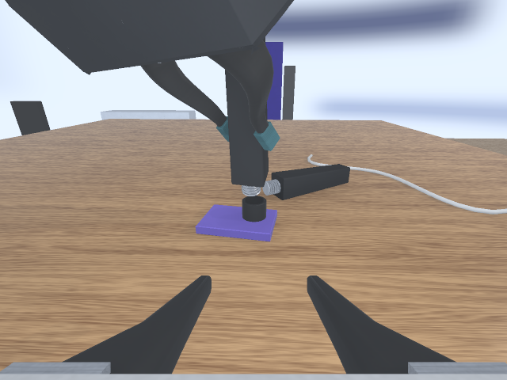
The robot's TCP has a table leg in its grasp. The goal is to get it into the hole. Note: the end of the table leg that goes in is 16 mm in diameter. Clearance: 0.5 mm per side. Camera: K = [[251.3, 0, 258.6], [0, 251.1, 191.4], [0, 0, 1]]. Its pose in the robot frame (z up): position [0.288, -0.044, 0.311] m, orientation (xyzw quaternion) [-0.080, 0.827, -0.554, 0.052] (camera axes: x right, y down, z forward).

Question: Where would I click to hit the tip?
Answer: x=251, y=190
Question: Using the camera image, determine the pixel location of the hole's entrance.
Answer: x=254, y=200
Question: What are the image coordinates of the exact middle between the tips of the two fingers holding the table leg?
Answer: x=252, y=139
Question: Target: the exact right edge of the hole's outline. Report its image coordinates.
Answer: x=264, y=200
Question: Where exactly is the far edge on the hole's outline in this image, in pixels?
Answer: x=254, y=196
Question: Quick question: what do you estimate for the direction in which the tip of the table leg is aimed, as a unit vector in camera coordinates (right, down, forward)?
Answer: [0.01, 0.79, 0.61]
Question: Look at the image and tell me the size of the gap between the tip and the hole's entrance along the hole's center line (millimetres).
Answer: 10.1 mm
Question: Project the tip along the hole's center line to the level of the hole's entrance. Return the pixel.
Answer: x=251, y=202
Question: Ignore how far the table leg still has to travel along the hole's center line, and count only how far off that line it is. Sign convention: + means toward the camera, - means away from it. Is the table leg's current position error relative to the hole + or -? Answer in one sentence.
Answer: The error is +.
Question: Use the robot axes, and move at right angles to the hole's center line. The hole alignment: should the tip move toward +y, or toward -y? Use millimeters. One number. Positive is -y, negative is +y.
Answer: 4.1
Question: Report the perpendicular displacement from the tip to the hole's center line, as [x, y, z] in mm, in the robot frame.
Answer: [-1.5, -4.1, 0.0]
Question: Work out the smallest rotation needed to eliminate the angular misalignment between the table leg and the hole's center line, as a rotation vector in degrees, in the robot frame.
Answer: [15, 2, 0]
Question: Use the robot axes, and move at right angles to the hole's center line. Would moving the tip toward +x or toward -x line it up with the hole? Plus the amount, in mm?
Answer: -x, 1.5 mm
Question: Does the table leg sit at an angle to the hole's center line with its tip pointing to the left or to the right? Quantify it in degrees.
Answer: Right, 1.3°
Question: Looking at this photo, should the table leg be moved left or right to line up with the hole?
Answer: It should be moved right.
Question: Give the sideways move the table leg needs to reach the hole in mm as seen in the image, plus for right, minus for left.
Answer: +2.3 mm
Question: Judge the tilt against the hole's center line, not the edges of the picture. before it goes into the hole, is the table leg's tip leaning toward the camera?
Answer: no
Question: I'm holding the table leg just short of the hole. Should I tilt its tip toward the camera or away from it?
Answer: Toward the camera.
